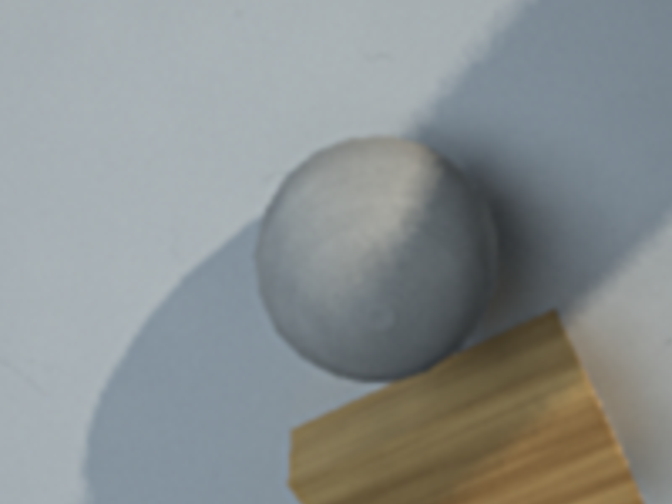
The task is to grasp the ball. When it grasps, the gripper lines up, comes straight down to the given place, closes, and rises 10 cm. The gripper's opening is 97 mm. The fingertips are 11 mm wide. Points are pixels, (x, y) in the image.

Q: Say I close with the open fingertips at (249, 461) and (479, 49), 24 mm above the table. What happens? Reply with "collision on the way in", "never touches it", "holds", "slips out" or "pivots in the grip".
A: holds
